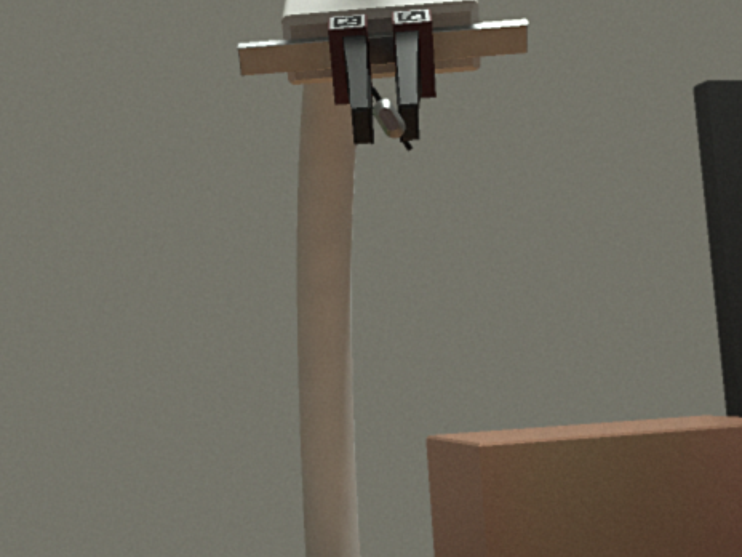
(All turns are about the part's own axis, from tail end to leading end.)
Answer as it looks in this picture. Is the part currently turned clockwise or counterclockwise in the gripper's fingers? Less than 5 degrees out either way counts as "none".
Counterclockwise

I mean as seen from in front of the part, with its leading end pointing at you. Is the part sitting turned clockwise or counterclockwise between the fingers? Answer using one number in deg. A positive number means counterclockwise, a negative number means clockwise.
28.1
